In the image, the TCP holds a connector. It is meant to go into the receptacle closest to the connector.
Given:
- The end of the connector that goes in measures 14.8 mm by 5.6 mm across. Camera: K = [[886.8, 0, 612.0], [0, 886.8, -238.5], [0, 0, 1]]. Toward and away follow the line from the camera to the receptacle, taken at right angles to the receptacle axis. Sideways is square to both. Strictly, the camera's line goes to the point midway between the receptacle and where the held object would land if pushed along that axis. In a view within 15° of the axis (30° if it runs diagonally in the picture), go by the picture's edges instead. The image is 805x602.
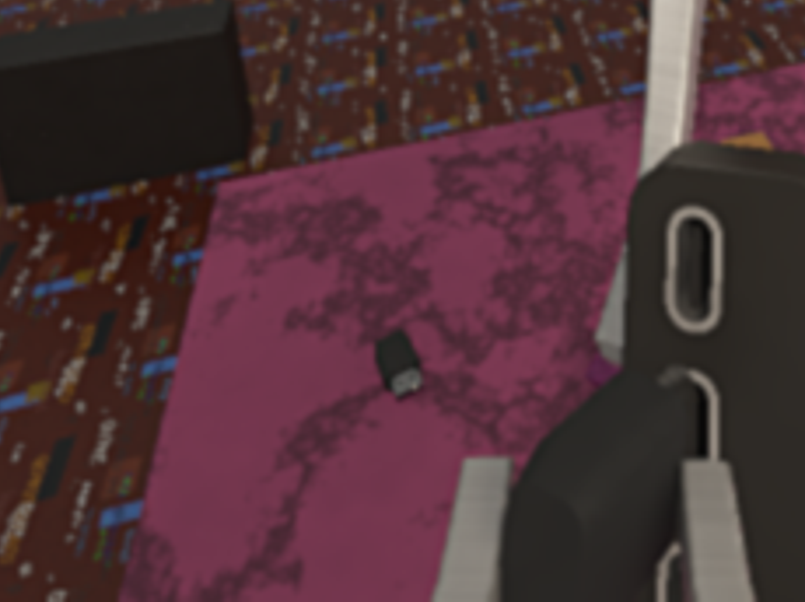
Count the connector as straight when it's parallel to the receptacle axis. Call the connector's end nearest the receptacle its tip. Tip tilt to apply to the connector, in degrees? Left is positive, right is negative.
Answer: +10°
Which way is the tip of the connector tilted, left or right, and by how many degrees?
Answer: Right, 10 degrees
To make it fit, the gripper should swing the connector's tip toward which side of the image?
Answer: Left
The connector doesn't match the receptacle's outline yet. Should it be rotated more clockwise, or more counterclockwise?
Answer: It should be rotated more counterclockwise.
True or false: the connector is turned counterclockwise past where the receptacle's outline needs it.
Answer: False
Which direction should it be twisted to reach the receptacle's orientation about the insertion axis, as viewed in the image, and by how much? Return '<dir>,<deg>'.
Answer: counterclockwise,6
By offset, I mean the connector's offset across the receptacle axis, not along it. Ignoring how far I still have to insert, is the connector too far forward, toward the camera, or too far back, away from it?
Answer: It's too far forward.
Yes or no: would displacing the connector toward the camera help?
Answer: No
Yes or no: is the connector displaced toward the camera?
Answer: Yes
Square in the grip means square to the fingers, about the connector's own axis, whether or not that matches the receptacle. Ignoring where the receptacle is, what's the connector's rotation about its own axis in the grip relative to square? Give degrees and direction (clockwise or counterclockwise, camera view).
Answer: 8° clockwise
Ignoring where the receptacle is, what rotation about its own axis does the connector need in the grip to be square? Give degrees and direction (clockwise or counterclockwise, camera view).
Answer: 8° counterclockwise
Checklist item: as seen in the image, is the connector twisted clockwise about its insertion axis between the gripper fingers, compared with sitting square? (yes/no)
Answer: Yes
